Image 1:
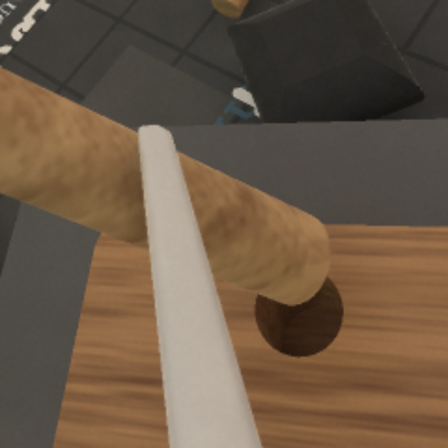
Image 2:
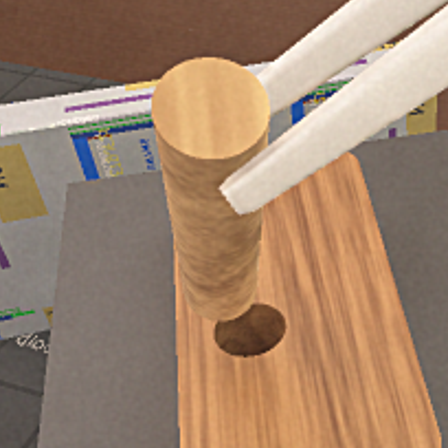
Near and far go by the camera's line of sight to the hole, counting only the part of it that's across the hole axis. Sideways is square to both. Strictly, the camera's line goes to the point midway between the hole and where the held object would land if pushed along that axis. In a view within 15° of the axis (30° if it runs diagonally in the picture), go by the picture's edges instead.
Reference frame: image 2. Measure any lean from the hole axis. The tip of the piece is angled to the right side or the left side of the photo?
It is angled to the left side.

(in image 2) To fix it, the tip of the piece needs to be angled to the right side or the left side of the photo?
It needs to be angled to the right side.

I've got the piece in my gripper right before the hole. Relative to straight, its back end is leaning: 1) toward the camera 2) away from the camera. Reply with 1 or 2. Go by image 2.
1

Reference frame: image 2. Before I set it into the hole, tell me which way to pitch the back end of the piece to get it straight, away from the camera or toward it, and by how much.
Away from the camera by 27.3°

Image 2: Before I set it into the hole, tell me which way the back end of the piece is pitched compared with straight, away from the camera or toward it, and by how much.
Toward the camera by 27.3°

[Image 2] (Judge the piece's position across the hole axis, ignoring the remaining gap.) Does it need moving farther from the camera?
No.

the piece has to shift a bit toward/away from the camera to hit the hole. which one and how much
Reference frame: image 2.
toward, 2.2 mm

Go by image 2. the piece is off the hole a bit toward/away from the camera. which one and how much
away, 2.2 mm

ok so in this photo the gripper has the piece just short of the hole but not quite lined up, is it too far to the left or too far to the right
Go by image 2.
too far to the left

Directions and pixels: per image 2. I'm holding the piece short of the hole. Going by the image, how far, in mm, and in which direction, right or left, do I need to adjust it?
3.8 mm, right
